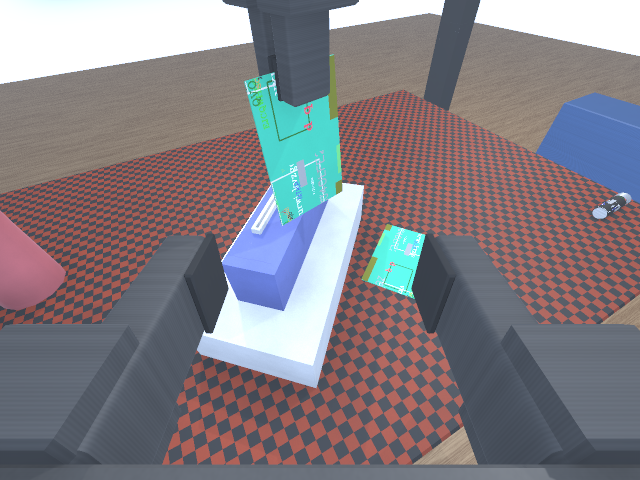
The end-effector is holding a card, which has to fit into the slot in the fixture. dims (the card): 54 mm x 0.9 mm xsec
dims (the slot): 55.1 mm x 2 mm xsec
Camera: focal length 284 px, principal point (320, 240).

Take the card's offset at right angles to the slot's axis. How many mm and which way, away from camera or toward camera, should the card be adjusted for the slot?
20.9 mm away from the camera.
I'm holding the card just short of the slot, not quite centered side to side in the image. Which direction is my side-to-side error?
Rightward.
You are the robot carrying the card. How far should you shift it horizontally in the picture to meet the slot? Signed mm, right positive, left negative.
-29.6 mm
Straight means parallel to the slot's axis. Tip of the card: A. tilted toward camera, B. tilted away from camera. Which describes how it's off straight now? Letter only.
A
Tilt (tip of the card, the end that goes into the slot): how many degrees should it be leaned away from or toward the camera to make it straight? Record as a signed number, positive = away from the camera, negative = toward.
5°
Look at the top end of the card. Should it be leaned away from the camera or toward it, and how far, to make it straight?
Toward the camera, 5 degrees
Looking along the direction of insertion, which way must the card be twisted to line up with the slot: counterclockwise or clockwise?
counterclockwise
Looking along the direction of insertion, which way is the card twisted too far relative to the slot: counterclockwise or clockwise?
clockwise
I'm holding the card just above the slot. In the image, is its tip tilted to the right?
Yes
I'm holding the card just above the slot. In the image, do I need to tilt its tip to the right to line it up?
No
